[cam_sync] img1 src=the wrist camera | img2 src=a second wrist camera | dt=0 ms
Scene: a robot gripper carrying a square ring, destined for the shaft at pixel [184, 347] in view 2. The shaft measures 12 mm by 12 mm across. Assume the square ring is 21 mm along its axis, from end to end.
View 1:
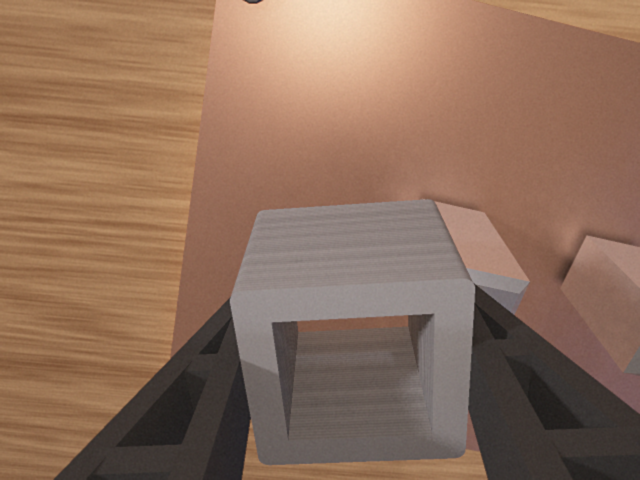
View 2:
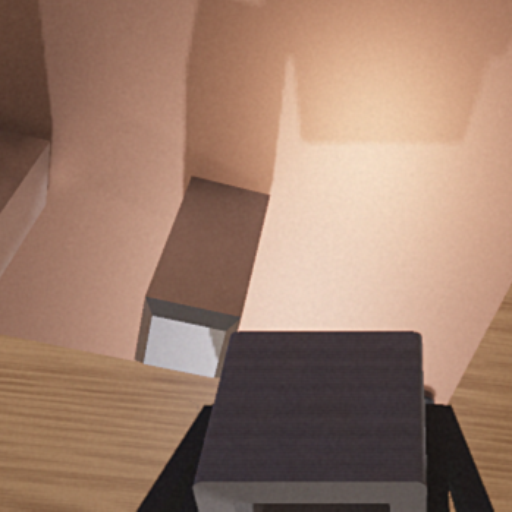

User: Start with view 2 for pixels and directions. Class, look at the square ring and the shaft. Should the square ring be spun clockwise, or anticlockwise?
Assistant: clockwise
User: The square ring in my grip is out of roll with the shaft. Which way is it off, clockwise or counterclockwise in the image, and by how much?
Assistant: Counterclockwise, by 17°.
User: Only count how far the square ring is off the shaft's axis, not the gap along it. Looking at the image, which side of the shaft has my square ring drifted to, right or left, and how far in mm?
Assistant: Right, 19.4 mm
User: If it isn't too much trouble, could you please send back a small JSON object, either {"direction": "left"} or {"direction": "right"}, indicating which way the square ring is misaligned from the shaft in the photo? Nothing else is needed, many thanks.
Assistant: {"direction": "right"}
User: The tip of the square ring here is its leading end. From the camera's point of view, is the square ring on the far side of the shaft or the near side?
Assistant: The far side
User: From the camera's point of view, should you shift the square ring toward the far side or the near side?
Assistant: The near side
